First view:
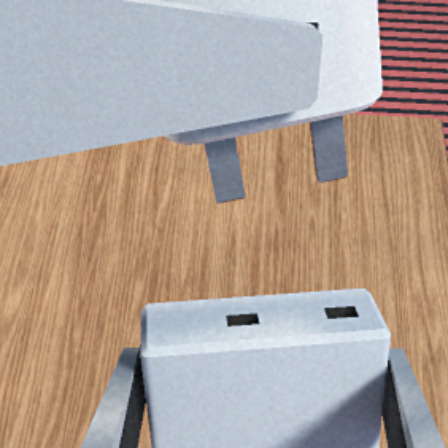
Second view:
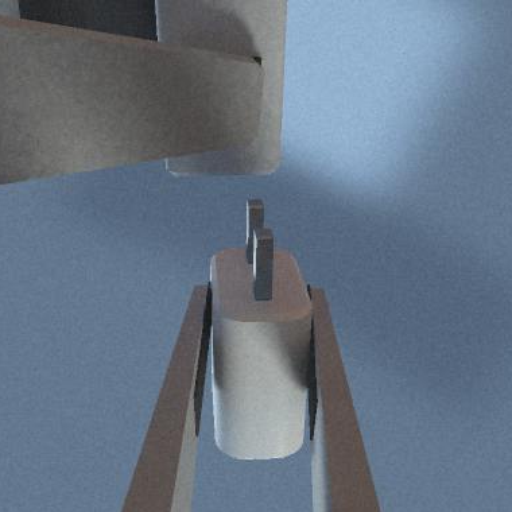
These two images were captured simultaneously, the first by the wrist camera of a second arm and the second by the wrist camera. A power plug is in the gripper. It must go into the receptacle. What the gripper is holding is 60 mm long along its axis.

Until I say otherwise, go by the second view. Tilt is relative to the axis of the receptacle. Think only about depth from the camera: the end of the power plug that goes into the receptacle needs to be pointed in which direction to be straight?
Toward the camera
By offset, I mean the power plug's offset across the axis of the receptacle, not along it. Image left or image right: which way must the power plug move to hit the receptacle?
Image left
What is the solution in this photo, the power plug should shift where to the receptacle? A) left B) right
A
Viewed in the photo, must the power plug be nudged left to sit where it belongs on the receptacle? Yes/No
Yes
